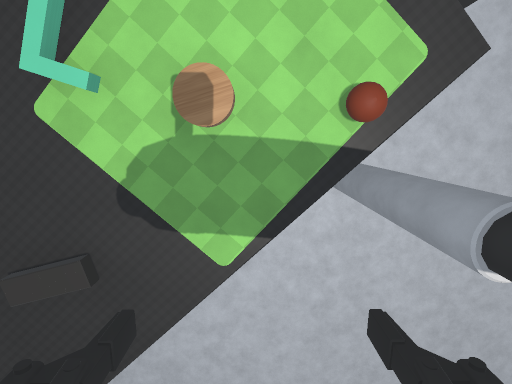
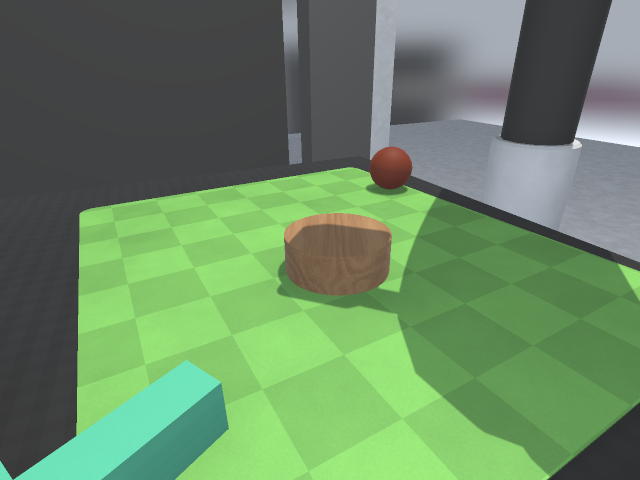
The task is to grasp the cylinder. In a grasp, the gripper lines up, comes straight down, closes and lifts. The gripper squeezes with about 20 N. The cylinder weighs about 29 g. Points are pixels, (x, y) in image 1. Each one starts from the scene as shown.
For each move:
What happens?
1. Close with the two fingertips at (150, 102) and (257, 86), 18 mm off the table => It's held firmly, and lifts cleanly.
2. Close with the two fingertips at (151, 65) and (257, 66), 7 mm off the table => A finger catches its edge, and pushes it aside.
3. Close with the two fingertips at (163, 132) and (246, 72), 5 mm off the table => It's held firmly, and lifts cleanly.
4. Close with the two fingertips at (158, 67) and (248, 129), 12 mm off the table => It's held firmly, and lifts cleanly.
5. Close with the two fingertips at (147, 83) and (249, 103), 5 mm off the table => It's held firmly, and lifts cleanly.
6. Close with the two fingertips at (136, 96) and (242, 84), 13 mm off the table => It's held firmly, and lifts cleanly.
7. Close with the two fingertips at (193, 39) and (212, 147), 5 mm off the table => It's held firmly, and lifts cleanly.
